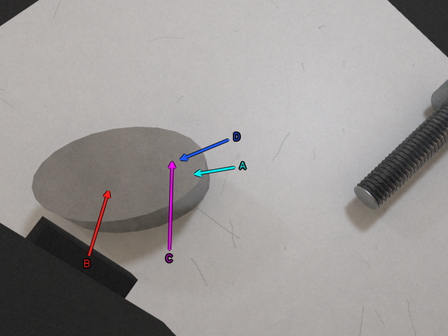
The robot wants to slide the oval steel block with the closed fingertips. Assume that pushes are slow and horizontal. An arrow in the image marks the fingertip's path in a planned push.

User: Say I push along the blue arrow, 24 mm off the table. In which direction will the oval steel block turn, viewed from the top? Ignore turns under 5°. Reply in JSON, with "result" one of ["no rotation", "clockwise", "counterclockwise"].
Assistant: {"result": "no rotation"}
